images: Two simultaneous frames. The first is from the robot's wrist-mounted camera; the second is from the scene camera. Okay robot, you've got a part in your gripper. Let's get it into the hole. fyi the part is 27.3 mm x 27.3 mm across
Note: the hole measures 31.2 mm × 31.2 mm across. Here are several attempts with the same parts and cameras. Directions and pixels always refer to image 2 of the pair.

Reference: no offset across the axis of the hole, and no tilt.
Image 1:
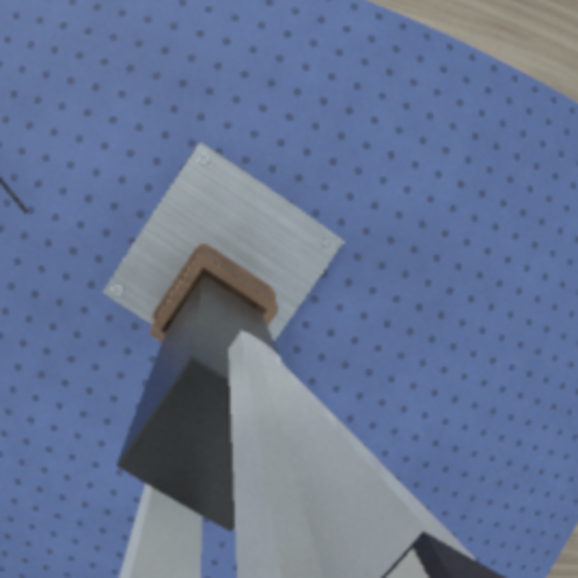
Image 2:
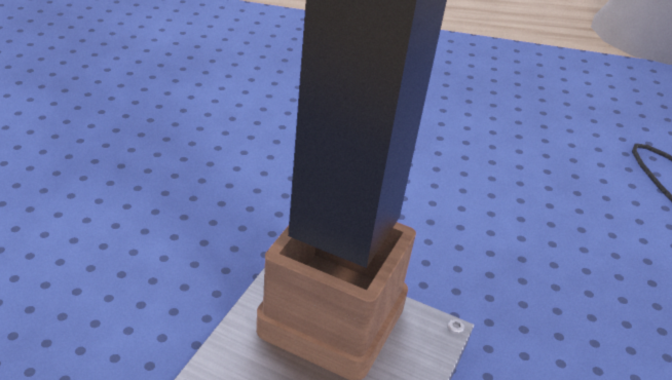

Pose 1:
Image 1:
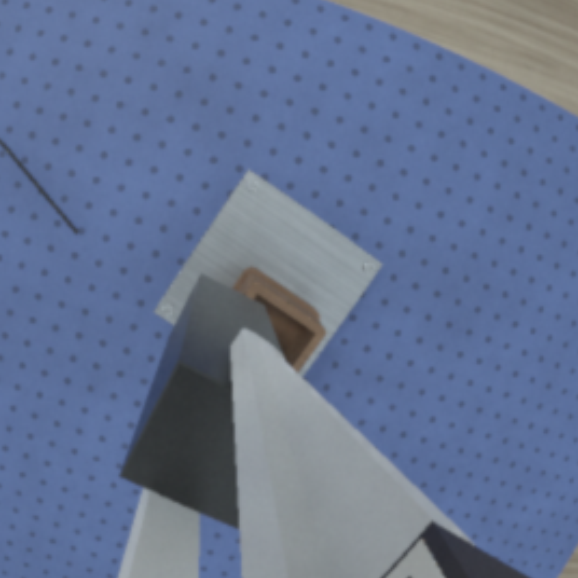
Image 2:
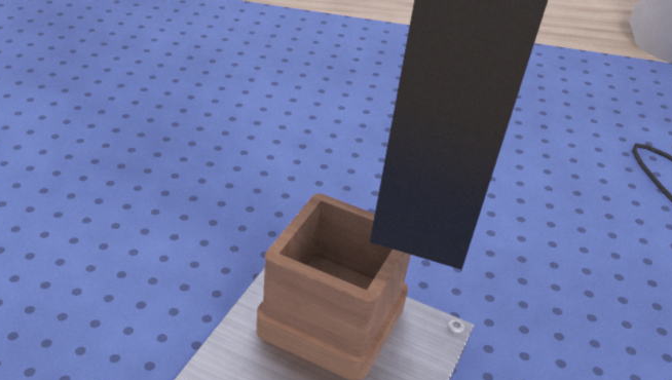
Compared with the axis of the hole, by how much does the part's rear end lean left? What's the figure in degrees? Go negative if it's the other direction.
0
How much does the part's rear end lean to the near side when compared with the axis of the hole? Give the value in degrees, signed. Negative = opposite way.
0
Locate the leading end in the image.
(425, 228)
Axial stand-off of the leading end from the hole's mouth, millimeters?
19.1 mm

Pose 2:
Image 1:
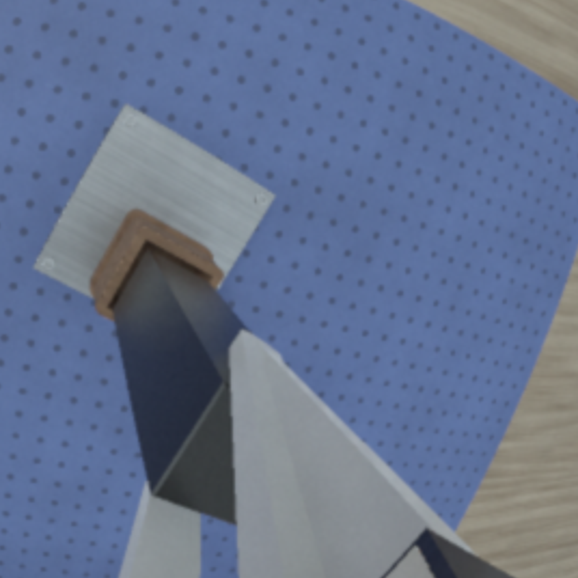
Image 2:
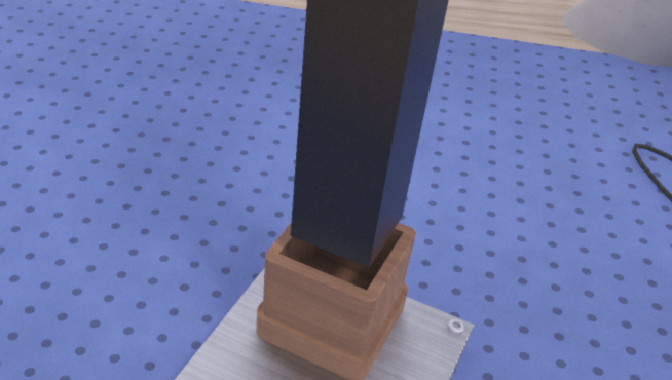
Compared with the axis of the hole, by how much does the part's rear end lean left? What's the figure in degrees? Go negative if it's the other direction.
0
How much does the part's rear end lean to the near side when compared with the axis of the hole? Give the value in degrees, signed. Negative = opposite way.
0
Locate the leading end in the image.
(347, 227)
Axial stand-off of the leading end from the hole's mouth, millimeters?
7.2 mm

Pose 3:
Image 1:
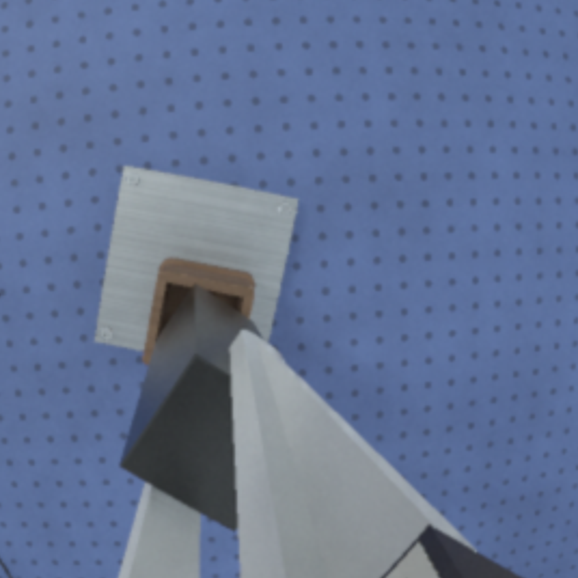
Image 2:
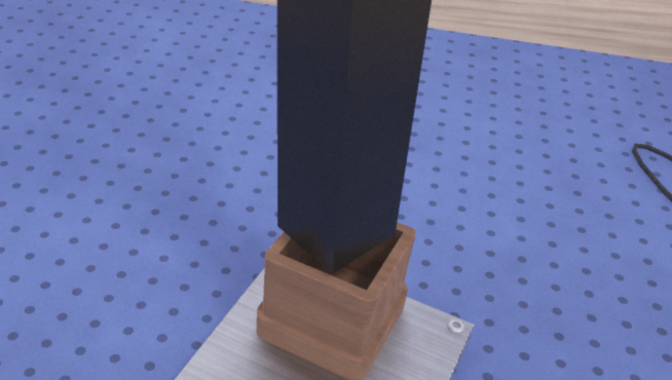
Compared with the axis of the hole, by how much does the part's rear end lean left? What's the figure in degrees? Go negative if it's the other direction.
3
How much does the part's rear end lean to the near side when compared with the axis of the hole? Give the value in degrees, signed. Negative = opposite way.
1
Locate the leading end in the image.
(335, 231)
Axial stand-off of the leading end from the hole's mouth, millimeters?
3.5 mm
